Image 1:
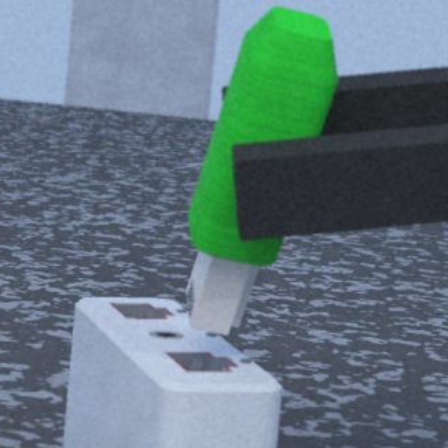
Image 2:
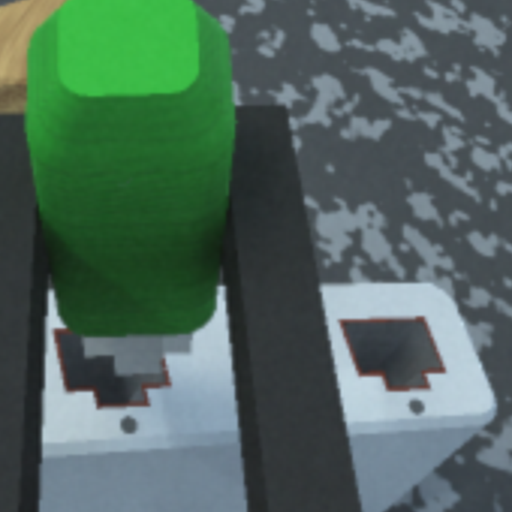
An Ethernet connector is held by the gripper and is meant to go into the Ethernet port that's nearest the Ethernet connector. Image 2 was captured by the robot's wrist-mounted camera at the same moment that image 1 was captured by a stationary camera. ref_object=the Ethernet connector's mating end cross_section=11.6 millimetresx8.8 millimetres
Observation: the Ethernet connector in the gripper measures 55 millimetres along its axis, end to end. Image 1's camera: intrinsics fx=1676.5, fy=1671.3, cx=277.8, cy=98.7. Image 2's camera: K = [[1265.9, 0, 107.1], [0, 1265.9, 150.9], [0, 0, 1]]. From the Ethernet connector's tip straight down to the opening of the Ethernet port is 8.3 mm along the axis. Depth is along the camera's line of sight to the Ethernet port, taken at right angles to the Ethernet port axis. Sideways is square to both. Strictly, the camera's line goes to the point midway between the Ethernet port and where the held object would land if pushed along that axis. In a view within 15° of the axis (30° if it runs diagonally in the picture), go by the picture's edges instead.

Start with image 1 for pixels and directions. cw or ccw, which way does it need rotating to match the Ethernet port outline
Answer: ccw
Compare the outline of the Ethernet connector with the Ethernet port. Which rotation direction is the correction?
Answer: Counterclockwise
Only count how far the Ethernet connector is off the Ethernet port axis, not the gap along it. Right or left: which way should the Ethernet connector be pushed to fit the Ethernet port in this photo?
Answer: It should be pushed to the left.
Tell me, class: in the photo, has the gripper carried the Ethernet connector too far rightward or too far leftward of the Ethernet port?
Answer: It has carried it too far rightward.
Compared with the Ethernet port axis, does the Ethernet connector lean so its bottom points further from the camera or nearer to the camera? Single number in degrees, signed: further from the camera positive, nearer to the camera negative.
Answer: 18.6
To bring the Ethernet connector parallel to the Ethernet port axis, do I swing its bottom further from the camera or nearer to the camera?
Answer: nearer
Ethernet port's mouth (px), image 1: (198, 361)
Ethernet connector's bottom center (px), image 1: (206, 313)
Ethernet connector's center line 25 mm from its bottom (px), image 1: (248, 186)
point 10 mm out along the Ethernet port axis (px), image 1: (203, 303)
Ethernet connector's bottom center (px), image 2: (137, 327)
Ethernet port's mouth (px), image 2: (112, 358)
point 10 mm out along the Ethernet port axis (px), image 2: (140, 314)
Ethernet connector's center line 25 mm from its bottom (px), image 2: (133, 225)
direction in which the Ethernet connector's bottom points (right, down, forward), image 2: [0.03, 0.50, 0.86]
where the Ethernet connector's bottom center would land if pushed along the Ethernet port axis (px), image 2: (114, 363)
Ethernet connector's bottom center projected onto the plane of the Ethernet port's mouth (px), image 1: (201, 361)
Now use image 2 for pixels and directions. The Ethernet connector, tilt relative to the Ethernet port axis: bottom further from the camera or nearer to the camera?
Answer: further
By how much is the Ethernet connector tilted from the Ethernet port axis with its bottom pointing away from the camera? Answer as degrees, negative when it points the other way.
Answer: 17.8
